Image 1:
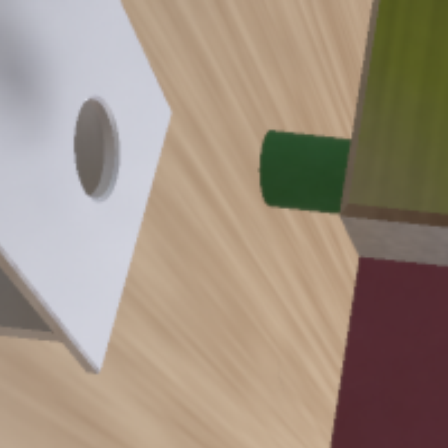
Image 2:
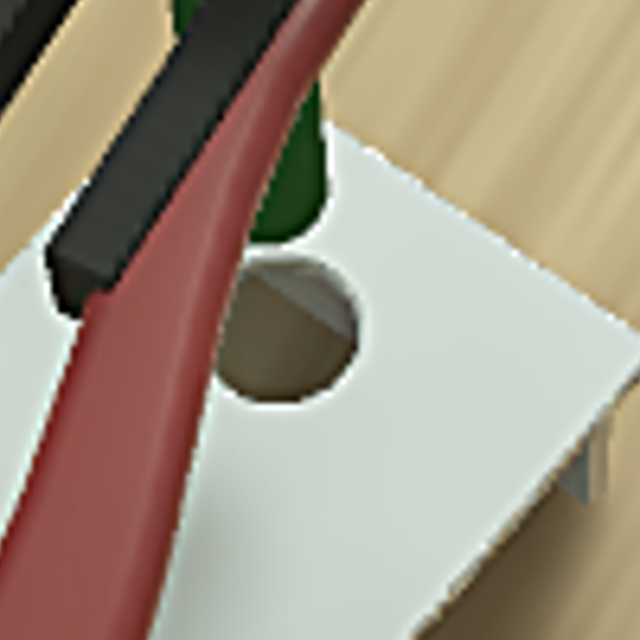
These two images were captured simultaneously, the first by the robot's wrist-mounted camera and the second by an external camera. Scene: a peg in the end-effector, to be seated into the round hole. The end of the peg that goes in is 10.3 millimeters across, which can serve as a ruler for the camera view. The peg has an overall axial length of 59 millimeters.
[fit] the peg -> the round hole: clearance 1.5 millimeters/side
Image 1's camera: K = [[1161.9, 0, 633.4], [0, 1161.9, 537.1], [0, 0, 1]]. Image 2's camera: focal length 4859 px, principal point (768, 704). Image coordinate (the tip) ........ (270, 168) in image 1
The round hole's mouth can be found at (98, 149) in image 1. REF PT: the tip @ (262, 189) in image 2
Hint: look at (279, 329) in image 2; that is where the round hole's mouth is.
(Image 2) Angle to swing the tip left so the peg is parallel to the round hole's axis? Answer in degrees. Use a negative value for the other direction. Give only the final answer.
+0.1
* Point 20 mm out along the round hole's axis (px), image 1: (241, 166)
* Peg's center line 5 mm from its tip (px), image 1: (306, 172)
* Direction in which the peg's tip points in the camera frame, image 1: [-0.99, -0.10, -0.03]
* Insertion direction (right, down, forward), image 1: [-0.99, -0.11, -0.03]
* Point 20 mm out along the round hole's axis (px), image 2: (266, 214)
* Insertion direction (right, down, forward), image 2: [-0.04, 0.38, 0.92]
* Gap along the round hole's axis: 24.1 mm
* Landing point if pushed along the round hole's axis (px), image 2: (278, 329)
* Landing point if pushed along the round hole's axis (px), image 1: (98, 149)

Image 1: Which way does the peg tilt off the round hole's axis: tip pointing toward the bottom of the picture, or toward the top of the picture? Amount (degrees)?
Down, 0.1°
